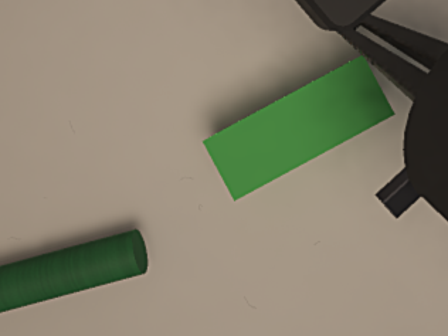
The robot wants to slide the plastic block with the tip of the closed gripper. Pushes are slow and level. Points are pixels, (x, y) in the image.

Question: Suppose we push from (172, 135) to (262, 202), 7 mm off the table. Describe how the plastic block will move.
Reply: It slides, and turns counterclockwise by about 25° (seen from above).
